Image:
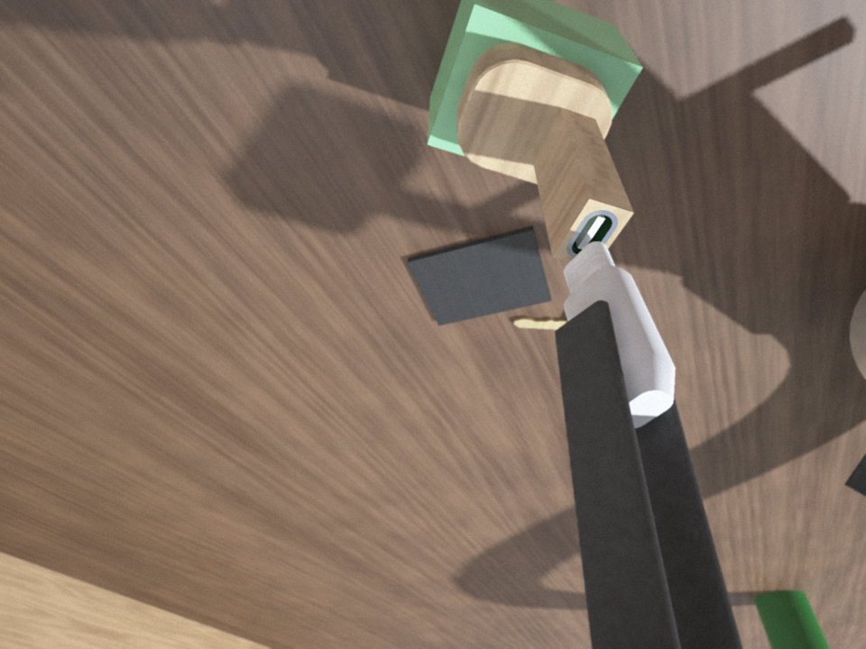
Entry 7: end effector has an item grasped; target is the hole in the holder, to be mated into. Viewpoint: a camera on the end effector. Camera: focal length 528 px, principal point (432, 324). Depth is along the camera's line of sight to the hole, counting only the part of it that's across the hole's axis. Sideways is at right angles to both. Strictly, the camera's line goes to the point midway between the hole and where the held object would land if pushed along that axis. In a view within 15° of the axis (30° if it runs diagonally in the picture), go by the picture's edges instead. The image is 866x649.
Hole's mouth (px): (591, 235)
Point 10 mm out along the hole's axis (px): (600, 264)
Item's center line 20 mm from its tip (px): (607, 318)
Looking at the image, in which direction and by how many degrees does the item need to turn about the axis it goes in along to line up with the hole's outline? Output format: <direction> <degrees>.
counterclockwise 15.2
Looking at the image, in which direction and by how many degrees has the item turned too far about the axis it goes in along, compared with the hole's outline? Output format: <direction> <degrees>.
clockwise 15.2
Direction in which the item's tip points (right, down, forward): [-0.01, -0.68, 0.73]
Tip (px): (584, 260)
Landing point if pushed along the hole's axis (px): (583, 254)
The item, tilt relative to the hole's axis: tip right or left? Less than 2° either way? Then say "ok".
Left
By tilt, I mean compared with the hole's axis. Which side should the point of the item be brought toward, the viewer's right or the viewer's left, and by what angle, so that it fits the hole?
The viewer's right, 3.5°
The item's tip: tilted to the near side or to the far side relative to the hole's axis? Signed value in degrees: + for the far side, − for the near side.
2.9
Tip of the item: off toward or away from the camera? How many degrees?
Away, 2.9°
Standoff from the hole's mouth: 2 mm
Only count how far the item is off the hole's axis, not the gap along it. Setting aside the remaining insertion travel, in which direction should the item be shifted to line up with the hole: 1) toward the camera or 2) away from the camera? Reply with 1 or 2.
1
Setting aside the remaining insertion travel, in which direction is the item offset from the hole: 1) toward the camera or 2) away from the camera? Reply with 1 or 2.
2
